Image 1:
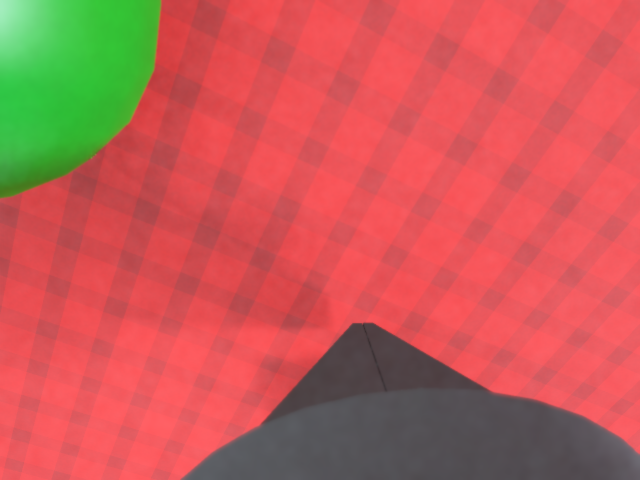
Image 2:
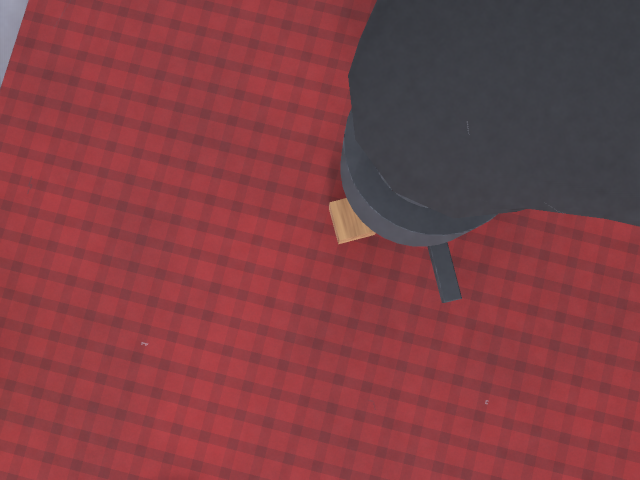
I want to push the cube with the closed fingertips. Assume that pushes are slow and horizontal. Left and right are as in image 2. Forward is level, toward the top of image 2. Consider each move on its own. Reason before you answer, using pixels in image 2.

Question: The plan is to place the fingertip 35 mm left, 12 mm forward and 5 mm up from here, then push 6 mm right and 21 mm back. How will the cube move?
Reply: Center of mass: (352, 219)
Path: (338, 166) to (349, 205)
The line of the push goes through the center of mass.
That leaves almost no lever to turn it.
Answer: It slides along with almost no turn.

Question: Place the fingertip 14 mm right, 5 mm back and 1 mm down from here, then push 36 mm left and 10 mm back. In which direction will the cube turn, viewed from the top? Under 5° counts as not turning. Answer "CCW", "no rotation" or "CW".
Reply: Center of mass: (352, 219)
Path: (429, 199) to (362, 217)
The line of the push goes through the center of mass.
That leaves almost no lever to turn it.
Answer: no rotation

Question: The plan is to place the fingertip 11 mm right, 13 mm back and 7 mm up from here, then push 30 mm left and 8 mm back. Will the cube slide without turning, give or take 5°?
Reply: Center of mass: (352, 219)
Path: (426, 211) to (369, 226)
Looking along the push, its line passes 6 mm left of the center of mass.
Pushing on the left turns it clockwise.
Answer: No.
